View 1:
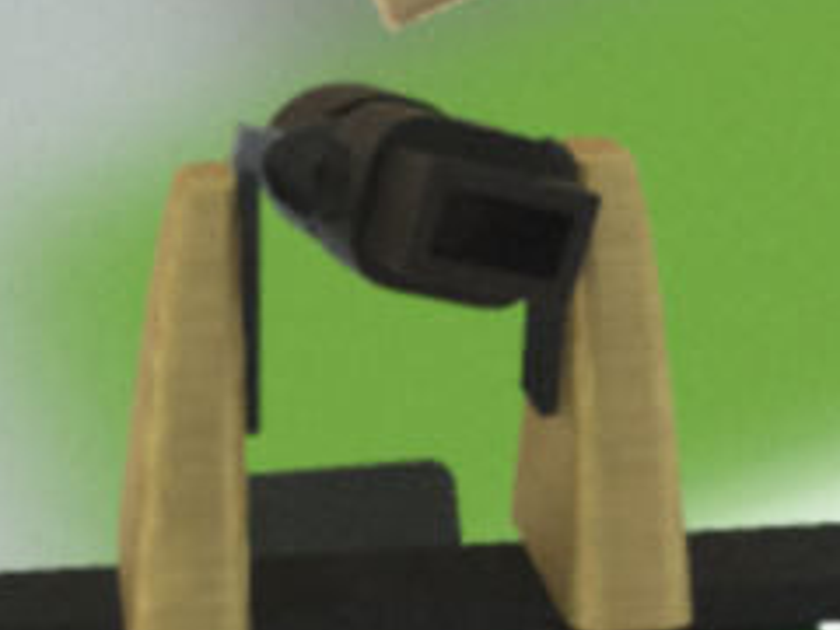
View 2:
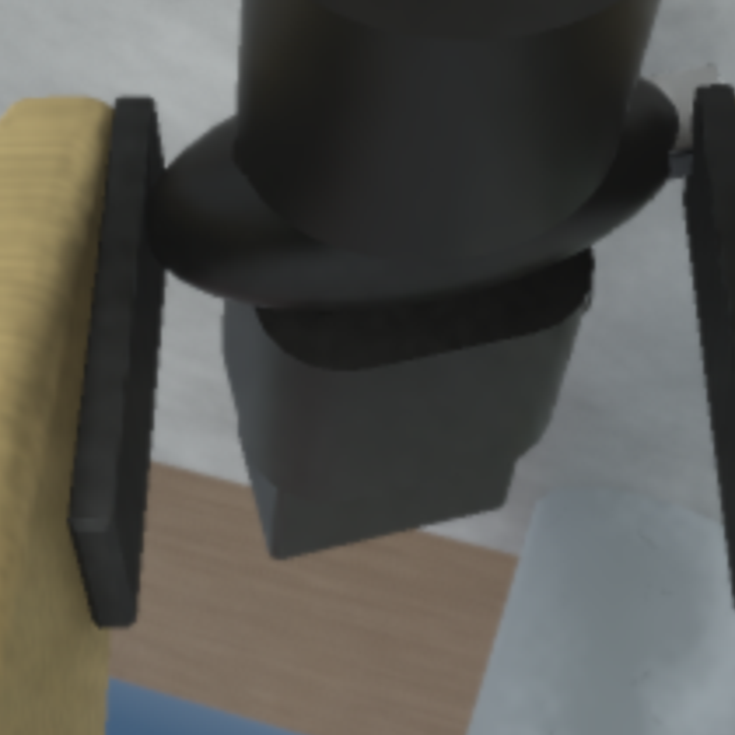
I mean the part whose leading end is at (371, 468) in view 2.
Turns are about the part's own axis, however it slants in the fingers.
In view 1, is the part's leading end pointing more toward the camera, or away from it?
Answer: Toward
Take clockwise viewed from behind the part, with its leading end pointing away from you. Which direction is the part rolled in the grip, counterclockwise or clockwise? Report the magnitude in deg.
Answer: 15.3 degrees counterclockwise
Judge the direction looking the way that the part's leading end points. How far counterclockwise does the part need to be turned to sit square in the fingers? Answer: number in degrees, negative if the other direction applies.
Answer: -15.3
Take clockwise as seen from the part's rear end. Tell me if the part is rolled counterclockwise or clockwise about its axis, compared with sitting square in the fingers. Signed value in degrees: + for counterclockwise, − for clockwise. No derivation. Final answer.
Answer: 15.3
